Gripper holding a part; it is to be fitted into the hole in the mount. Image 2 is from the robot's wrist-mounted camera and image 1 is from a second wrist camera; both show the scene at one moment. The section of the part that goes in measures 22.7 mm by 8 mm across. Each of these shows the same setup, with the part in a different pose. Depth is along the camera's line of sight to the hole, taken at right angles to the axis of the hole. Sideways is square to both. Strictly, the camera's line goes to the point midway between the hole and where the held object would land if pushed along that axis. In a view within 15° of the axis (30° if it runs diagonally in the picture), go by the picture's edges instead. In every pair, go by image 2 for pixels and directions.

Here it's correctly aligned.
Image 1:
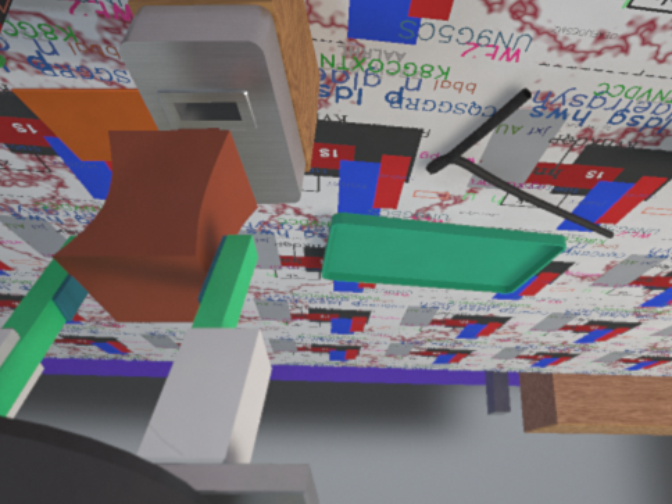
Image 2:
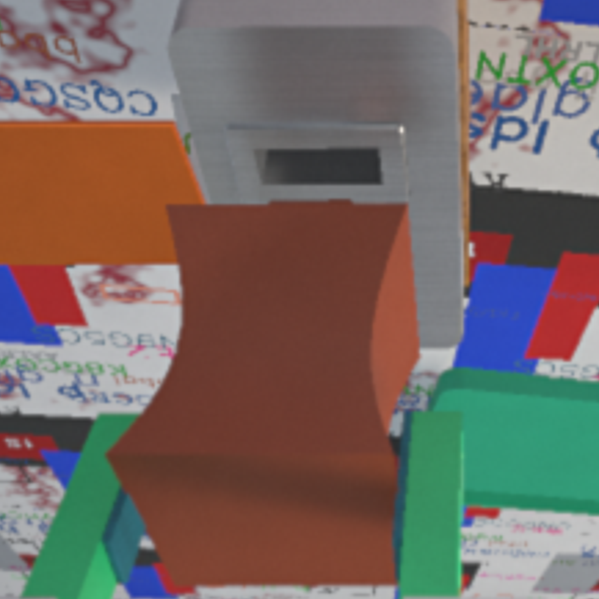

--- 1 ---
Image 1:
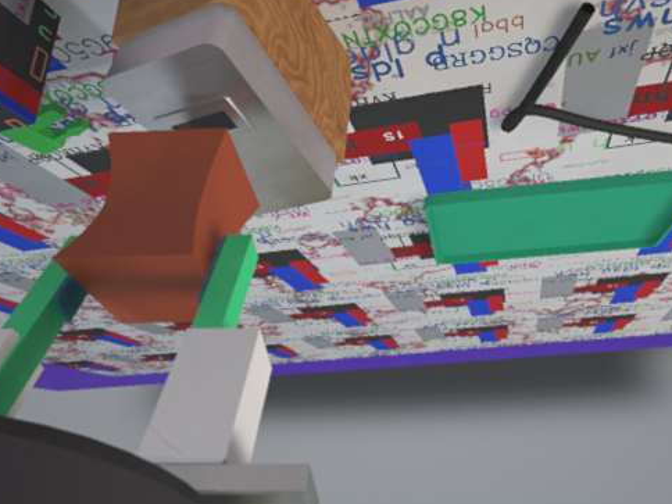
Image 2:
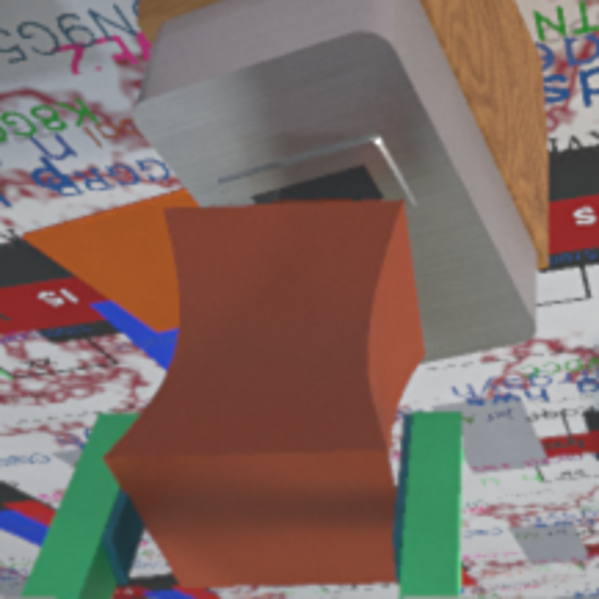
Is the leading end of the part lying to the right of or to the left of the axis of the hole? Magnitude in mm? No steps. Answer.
0 mm
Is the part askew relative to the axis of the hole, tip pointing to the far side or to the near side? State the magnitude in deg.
Far side, 3.0°
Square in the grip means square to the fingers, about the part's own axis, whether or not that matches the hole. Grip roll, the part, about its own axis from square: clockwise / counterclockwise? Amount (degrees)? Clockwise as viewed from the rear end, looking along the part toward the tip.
Counterclockwise, 2.3°
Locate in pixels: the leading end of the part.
(314,210)
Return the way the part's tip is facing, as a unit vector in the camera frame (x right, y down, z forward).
[0.00, -0.84, 0.55]

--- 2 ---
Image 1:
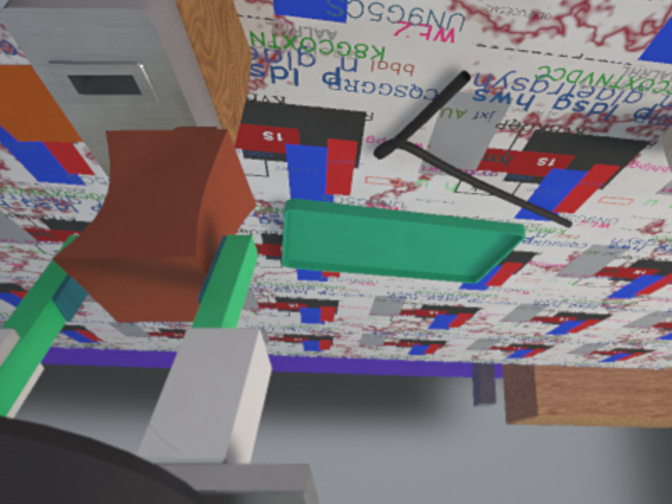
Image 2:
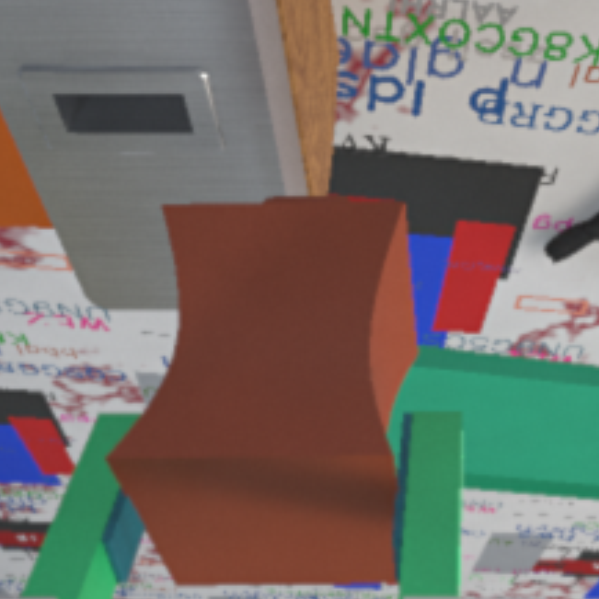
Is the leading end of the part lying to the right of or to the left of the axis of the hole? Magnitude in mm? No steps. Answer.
Right, 34 mm
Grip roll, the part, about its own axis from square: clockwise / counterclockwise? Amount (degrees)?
0.0°
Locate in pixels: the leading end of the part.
(309,206)
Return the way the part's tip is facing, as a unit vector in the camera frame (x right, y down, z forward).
[-0.01, -0.84, 0.54]

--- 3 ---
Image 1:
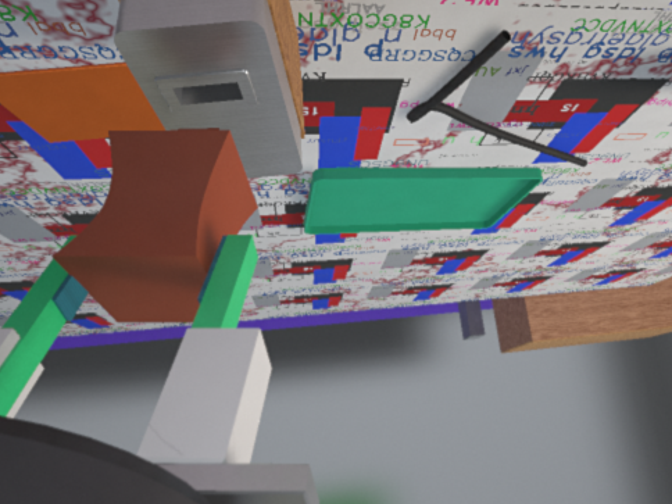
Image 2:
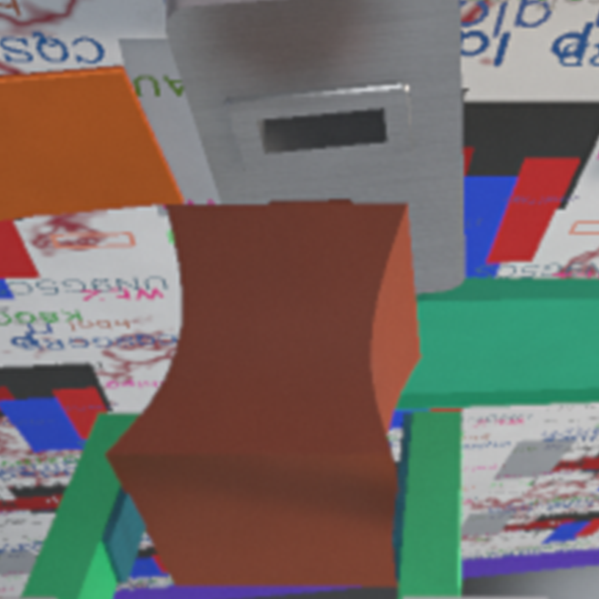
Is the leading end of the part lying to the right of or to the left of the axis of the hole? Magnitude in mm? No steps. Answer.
Left, 3 mm
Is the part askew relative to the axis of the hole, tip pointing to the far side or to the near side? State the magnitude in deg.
Far side, 6.5°
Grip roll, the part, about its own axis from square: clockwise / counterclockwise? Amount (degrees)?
0.0°
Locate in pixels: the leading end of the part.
(313,210)
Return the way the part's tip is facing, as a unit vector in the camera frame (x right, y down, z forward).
[0.00, -0.84, 0.55]

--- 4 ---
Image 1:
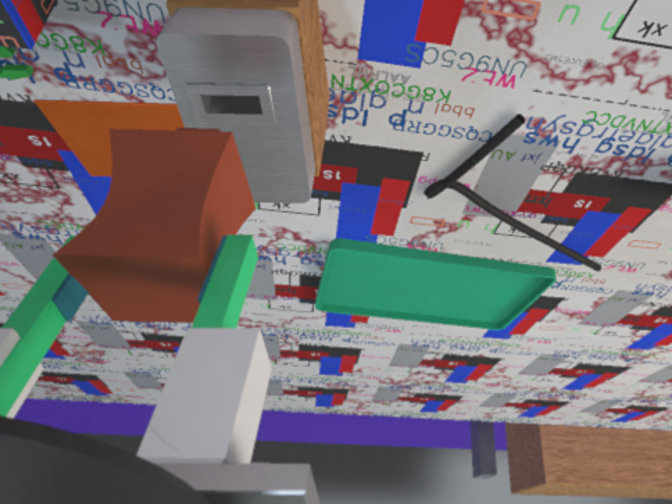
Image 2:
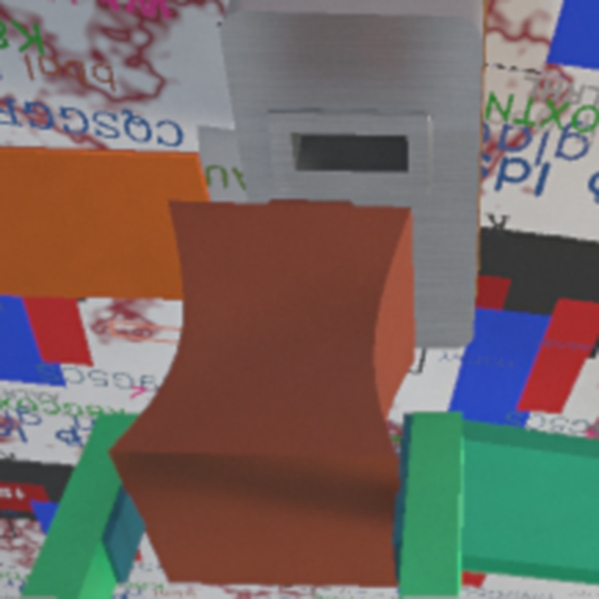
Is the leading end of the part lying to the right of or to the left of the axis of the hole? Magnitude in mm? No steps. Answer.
Left, 5 mm
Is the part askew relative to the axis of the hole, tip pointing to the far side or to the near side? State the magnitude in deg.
Near side, 6.5°
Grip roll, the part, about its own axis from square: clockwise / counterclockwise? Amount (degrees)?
Clockwise, 2.3°
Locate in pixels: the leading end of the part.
(312,210)
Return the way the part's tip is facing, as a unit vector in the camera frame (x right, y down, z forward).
[0.00, -0.84, 0.55]

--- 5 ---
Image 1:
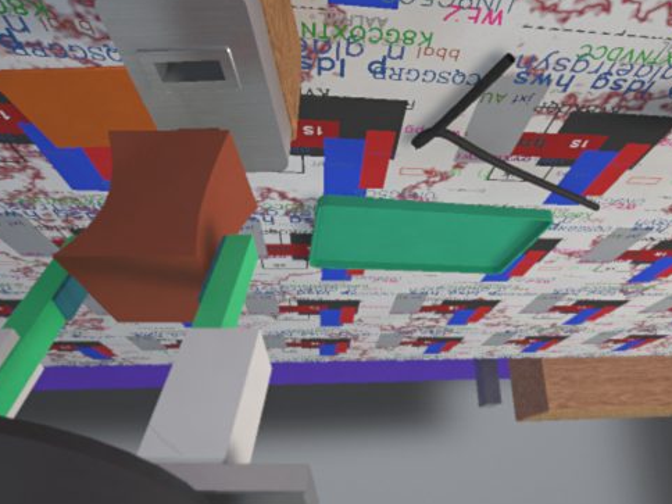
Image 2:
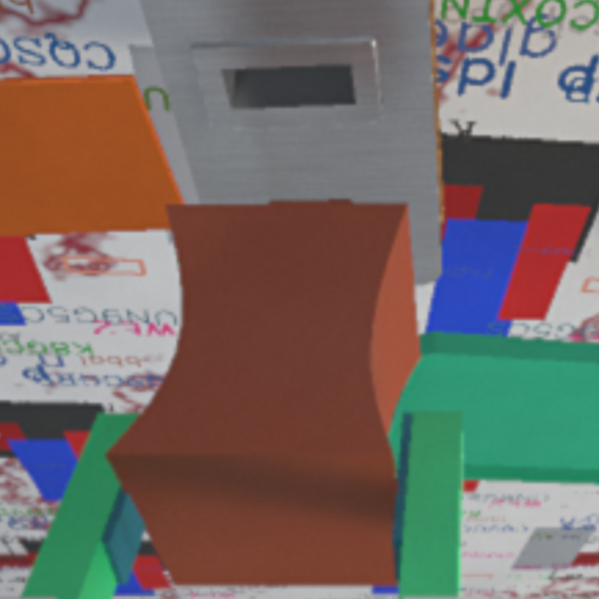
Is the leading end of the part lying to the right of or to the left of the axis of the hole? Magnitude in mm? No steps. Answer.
Right, 6 mm
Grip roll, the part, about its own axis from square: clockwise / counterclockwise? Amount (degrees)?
0.0°
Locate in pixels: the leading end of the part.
(313,210)
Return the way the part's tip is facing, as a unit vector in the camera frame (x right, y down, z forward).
[0.00, -0.84, 0.55]
